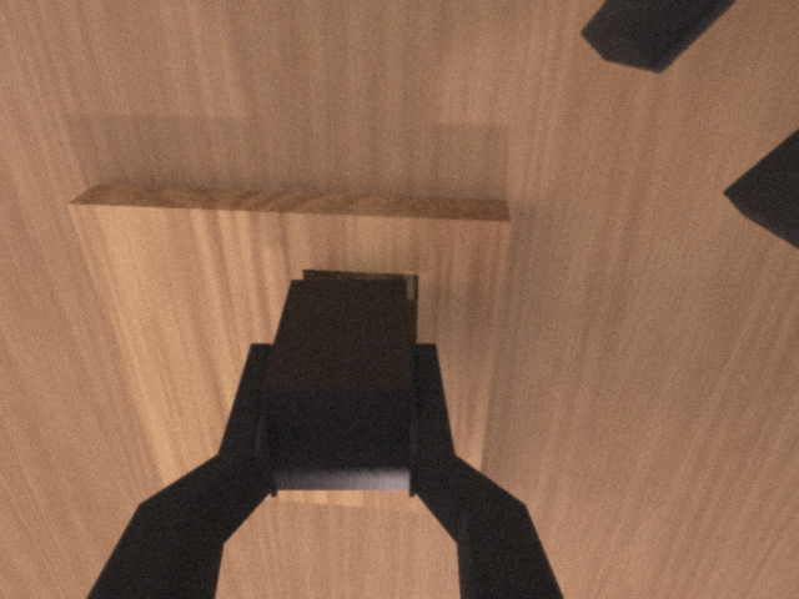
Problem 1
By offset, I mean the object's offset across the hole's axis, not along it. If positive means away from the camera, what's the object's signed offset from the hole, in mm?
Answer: +0.7 mm
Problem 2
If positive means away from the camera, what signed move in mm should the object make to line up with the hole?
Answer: -0.7 mm
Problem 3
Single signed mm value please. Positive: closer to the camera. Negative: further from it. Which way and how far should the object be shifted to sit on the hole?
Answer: 0.7
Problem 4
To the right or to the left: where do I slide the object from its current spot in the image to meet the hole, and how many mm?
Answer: To the right, 1.9 mm
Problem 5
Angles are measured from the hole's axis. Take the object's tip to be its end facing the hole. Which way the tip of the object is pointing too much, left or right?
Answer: It points too much to the left.
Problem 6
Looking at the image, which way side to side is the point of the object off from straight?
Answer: Left
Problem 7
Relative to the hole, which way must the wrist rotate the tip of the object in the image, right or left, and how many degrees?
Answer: Right, 5.4 degrees
